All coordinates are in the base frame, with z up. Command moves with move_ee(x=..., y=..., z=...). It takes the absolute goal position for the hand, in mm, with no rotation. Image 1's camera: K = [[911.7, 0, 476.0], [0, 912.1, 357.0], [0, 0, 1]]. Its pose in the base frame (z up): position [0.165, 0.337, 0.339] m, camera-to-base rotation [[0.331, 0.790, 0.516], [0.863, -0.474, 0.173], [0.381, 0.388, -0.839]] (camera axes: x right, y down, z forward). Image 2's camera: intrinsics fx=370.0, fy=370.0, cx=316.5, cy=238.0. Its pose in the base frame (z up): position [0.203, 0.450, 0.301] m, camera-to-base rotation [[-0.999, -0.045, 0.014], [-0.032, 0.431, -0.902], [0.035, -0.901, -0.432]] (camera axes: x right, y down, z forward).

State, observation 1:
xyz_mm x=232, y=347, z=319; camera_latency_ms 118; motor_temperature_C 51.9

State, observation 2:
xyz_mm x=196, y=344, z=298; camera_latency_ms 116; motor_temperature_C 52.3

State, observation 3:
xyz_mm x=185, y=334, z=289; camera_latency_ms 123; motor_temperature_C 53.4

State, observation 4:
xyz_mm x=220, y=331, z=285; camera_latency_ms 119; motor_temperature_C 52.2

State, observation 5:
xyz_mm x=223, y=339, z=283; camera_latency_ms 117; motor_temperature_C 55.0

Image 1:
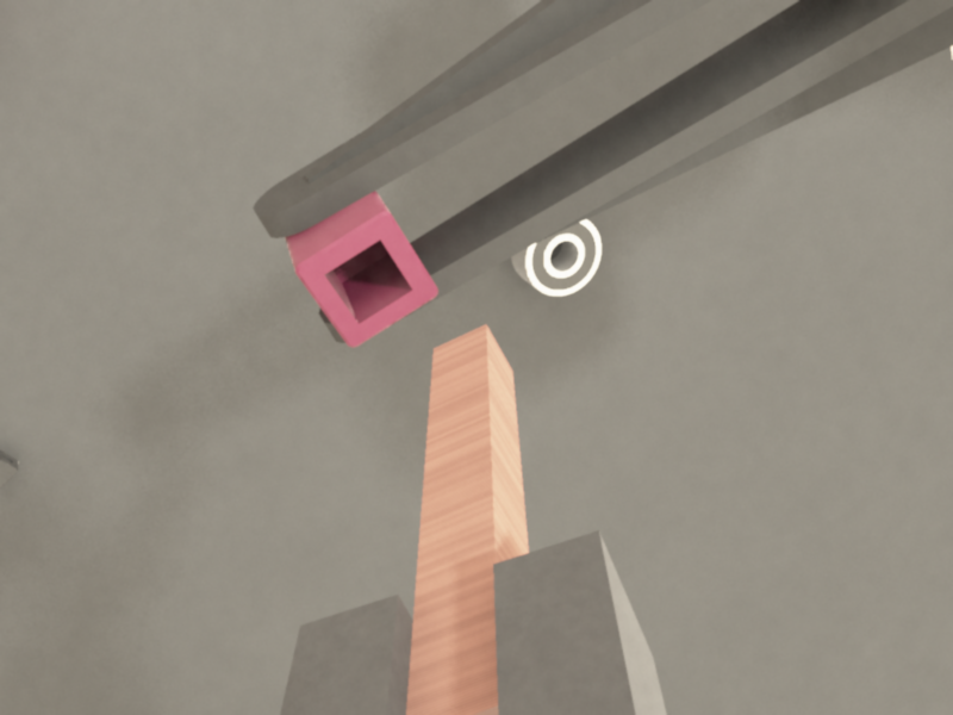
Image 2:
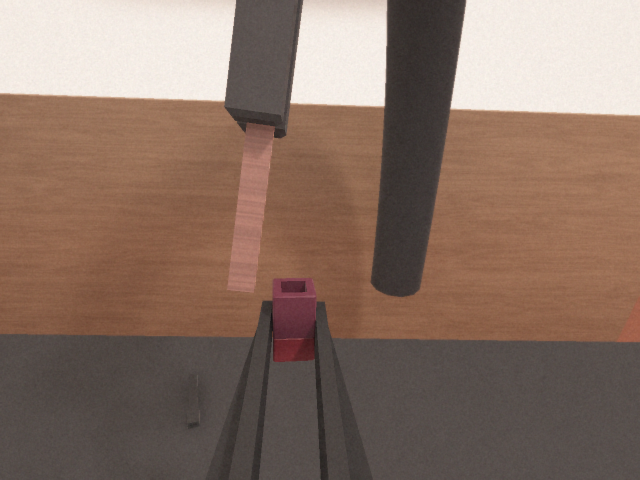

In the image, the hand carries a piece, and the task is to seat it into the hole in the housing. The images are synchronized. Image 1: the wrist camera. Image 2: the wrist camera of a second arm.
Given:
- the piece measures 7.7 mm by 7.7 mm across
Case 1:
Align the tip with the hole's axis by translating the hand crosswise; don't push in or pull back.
move_ee(x=208, y=331, z=282)
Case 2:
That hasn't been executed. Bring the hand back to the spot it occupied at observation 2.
move_ee(x=196, y=344, z=298)
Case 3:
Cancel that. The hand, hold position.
move_ee(x=223, y=339, z=283)
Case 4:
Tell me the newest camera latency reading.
117 ms
